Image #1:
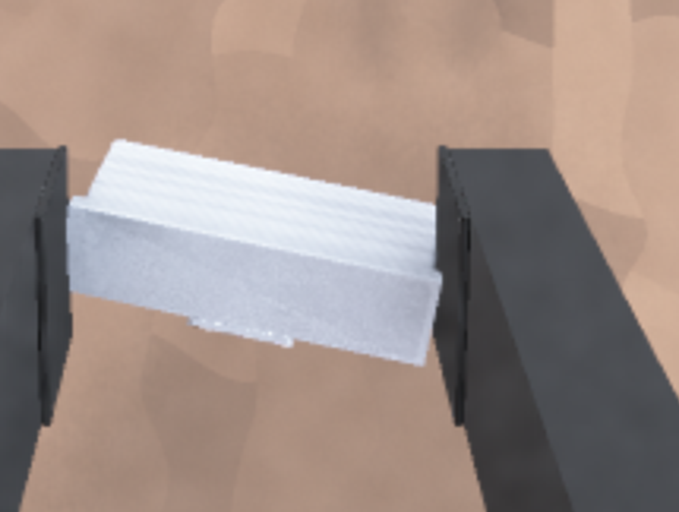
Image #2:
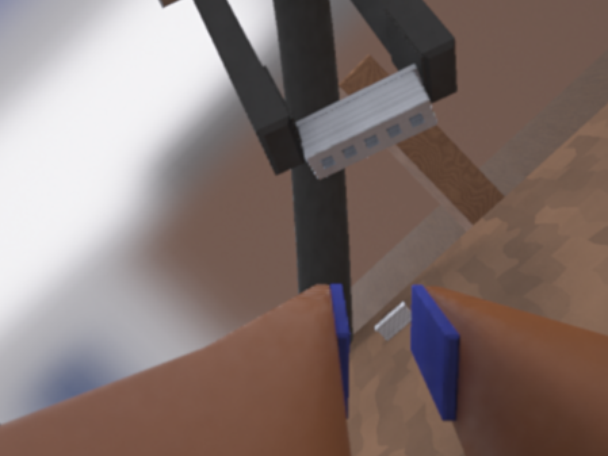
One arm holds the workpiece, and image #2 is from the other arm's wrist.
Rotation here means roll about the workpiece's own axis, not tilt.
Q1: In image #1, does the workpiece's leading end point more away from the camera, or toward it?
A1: Away
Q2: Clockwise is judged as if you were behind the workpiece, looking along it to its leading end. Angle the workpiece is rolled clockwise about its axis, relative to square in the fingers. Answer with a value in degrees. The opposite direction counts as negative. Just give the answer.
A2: 8
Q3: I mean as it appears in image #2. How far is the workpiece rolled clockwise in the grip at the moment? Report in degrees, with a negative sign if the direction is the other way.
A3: -8
